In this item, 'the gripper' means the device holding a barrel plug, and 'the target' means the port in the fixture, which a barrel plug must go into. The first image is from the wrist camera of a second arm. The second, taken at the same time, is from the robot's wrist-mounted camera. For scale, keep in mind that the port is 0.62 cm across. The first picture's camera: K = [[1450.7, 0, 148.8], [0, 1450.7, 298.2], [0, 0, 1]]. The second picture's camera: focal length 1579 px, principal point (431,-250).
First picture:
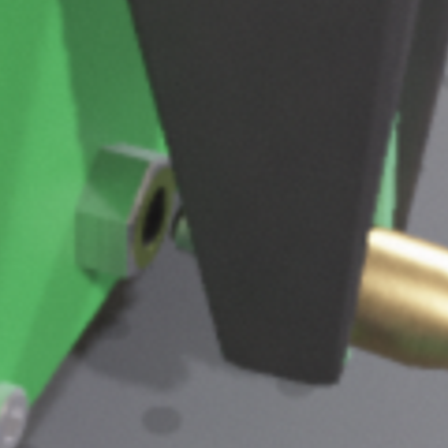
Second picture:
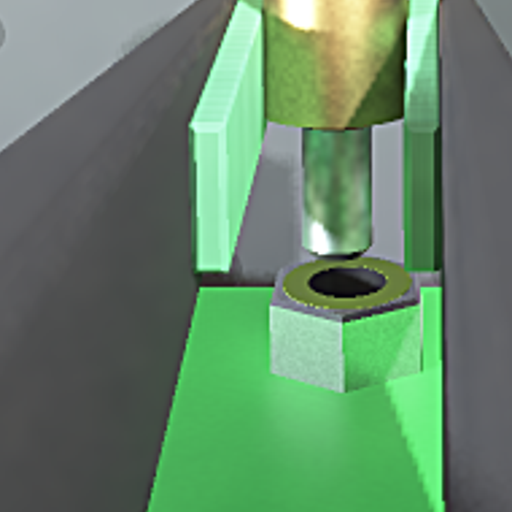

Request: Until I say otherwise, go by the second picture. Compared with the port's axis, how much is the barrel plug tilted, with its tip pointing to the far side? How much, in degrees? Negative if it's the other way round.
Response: -6
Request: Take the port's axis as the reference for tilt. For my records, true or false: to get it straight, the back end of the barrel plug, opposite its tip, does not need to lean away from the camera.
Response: True
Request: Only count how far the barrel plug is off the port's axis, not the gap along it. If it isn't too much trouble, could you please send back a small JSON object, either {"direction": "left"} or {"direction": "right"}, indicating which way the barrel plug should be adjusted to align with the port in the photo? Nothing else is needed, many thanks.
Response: {"direction": "right"}
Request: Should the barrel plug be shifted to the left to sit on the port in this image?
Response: No
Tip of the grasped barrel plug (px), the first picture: (177,220)
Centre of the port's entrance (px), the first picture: (154,217)
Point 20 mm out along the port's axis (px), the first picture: (353,271)
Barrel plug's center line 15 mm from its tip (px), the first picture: (324,271)
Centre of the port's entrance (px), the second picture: (347,282)
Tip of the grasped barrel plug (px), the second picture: (337,254)
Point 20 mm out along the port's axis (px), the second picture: (345,31)
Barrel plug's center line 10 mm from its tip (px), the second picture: (336,126)
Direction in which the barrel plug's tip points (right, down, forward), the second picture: [0.01, 1.00, -0.03]
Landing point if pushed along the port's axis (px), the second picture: (338,281)
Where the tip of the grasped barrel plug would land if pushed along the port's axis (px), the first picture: (157,214)
